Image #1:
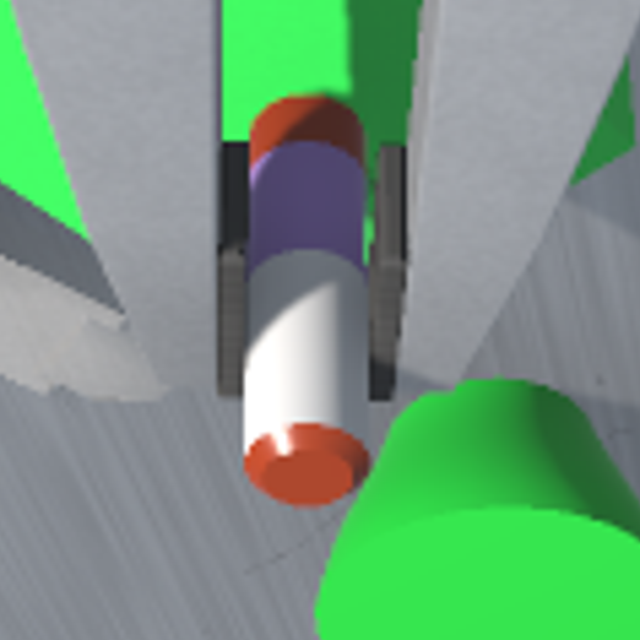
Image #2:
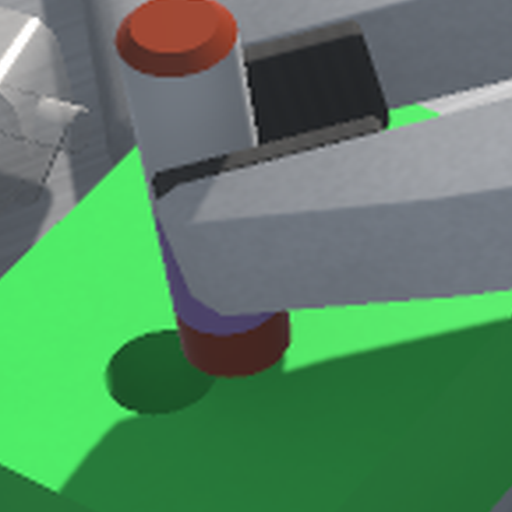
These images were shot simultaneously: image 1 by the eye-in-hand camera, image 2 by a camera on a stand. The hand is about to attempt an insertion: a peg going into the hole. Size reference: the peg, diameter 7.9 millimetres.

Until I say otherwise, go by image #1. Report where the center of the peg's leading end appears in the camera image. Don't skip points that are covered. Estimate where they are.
[307, 126]
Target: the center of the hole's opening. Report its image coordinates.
[315, 182]
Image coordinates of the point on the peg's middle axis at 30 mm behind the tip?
[307, 466]
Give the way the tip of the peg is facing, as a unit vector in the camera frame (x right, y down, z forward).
[-0.01, -0.83, 0.55]
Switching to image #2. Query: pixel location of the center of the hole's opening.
[161, 371]
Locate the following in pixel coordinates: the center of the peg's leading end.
[238, 347]
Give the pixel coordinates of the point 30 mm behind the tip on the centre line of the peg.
[176, 34]
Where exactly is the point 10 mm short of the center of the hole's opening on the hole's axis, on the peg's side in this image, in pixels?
[134, 275]
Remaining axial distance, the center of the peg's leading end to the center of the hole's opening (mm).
0.2 mm
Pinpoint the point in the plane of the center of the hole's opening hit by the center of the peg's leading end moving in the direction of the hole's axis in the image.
[239, 349]
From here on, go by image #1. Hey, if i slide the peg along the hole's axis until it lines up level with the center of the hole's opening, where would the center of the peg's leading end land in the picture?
[307, 123]
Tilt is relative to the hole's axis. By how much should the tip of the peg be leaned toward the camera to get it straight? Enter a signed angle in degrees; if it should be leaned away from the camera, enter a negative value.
1.8°
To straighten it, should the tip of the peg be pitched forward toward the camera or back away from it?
The tip should be pitched forward toward the camera.
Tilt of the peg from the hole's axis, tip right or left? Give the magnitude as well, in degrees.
left, 0.4°
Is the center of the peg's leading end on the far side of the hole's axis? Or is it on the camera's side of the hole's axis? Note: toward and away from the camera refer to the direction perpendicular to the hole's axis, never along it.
camera's side
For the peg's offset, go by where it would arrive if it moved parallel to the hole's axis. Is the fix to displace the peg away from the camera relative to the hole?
Yes
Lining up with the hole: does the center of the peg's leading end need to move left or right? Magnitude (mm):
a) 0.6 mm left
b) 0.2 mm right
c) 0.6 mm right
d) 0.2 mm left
c
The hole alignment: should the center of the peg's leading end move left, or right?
right
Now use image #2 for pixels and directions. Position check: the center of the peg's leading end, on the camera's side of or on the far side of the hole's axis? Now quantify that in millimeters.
far side, 0.4 mm
